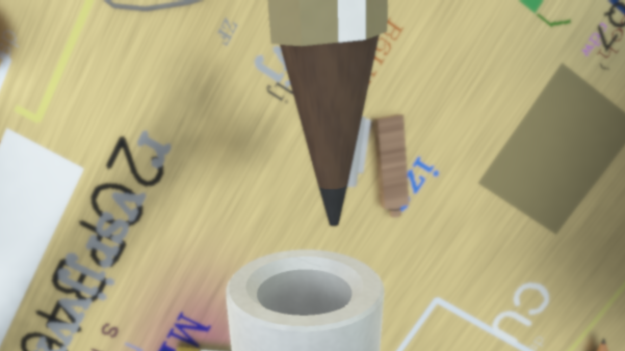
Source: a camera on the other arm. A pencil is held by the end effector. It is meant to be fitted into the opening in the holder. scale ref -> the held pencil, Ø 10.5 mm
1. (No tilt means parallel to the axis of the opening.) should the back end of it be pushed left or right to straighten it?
right

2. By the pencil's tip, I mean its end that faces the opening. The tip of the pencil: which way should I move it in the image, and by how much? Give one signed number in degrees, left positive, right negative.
2°

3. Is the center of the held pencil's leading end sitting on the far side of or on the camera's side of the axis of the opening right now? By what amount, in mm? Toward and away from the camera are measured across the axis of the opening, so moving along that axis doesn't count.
2 mm to the camera's side
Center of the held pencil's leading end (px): (334, 224)
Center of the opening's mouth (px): (303, 283)
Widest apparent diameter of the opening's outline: 96 px
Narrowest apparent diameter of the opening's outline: 48 px
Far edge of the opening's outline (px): (305, 261)
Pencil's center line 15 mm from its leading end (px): (329, 77)
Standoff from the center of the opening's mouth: 9 mm
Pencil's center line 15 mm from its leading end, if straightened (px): (336, 77)
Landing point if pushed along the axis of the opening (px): (332, 292)
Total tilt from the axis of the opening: 2 degrees
